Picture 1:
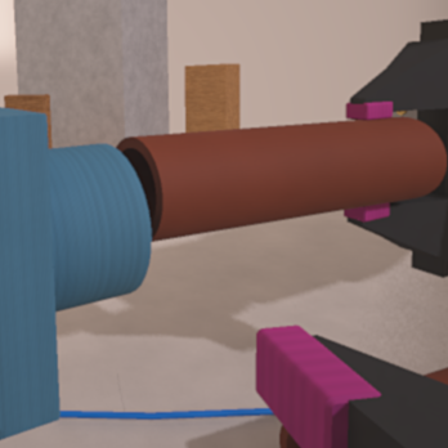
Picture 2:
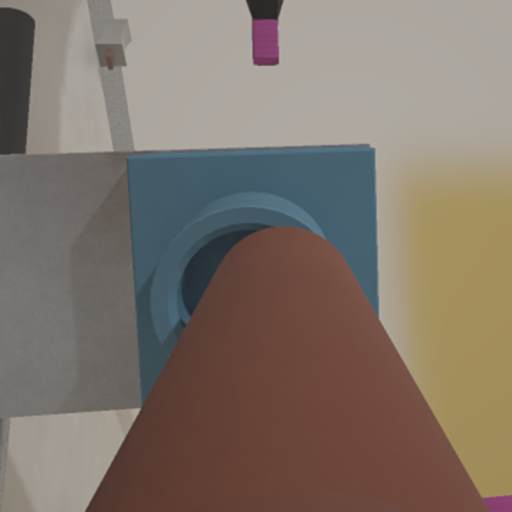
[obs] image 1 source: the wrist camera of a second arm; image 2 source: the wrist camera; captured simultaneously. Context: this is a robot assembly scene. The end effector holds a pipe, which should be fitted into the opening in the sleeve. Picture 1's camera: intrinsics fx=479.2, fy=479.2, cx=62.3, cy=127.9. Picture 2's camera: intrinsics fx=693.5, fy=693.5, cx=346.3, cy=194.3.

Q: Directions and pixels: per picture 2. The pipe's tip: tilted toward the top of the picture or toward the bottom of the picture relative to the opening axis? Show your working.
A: Tip at (283, 297)
50 mm back along its center line: (284, 360)
If it were straight, that would be at (290, 371)
The difference has a component of 11.0 px toward the top of the picture
At about 5.76 px/mm, that's 11.0 / 5.76 = 1.9 mm
Its rear end leans asin(1.9 / 50) = 2° that way, so its tip points toward the bottom of the picture
Answer: Down

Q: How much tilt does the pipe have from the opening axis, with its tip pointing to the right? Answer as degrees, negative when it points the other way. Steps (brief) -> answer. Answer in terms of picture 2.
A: Tip at (283, 297)
50 mm back along its center line: (284, 360)
If it were straight, that would be at (290, 371)
The difference has a component of 5.5 px to the left
At about 5.97 px/mm, that's 5.5 / 5.97 = 0.9 mm
Its rear end leans asin(0.9 / 50) = 1° that way, so its tip points to the right
Answer: 1

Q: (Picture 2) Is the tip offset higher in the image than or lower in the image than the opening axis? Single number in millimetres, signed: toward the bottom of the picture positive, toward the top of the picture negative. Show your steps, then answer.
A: Tip at (283, 297), opening at (249, 301)
Gap along the axis ≈ 7.6 mm
Pushed straight in, it lands at (283, 290)
Its miss has a component of 10.4 px toward the top of the picture
Scale that way ≈ 3.92 px/mm
Offset = 10.4 / 3.92 = 2.7 mm
Answer: -2.7
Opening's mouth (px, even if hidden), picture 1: (110, 217)
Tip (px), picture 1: (133, 189)
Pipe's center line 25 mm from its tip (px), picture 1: (197, 181)
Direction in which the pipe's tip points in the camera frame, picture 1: [-0.93, 0.06, -0.36]
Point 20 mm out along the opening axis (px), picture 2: (246, 324)
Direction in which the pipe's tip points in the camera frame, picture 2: [-0.09, -0.06, 0.99]
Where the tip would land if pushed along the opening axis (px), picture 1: (113, 192)
